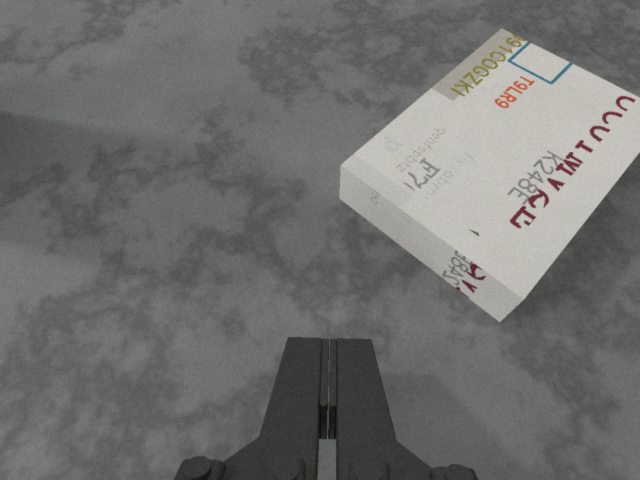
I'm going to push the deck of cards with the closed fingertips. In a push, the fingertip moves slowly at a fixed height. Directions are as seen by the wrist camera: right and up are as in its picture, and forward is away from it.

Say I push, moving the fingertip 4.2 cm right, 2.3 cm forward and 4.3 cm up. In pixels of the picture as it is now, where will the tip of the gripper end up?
[457, 203]

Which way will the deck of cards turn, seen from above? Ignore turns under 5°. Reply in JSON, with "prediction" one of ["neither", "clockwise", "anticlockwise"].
{"prediction": "neither"}

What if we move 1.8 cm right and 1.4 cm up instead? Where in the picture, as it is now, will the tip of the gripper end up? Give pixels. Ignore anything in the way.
[395, 303]
